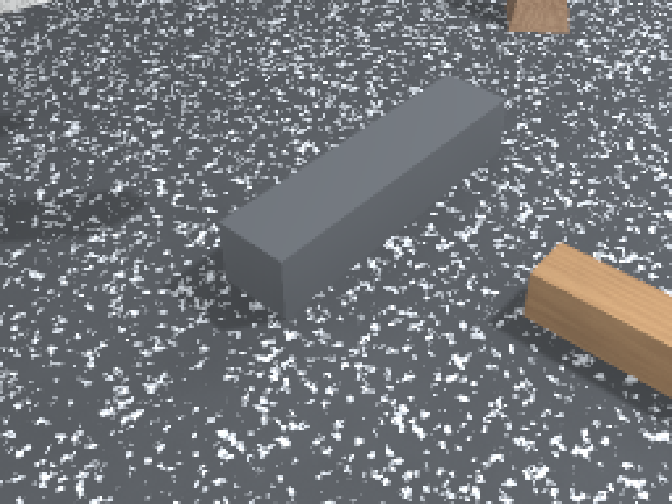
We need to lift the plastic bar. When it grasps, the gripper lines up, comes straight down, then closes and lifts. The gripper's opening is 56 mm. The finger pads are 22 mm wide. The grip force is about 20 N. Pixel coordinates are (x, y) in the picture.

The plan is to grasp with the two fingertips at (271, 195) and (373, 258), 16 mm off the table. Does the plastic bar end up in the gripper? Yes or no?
Yes
